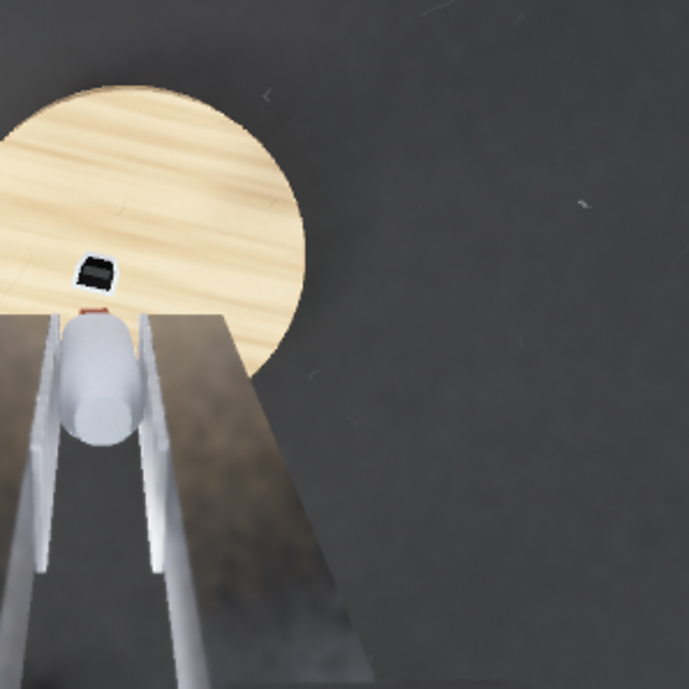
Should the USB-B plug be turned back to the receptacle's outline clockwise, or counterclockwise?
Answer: clockwise

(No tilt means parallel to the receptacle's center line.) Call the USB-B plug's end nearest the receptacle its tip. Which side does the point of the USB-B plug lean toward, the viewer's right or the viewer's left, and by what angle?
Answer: The viewer's left, 2°

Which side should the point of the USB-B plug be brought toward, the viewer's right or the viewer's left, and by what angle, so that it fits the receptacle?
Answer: The viewer's right, 2°

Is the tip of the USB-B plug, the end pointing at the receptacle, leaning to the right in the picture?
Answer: No

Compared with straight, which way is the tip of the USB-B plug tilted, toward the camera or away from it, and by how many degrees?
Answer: Away from the camera, 5°

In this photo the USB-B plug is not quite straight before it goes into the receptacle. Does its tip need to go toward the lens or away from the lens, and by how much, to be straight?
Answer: Toward the lens, 5°

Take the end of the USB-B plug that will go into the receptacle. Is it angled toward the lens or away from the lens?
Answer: Away from the lens

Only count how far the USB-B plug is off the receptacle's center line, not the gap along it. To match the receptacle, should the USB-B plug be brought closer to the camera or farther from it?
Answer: Closer

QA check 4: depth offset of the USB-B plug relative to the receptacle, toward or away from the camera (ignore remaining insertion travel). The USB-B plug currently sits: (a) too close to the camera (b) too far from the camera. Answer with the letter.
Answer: b
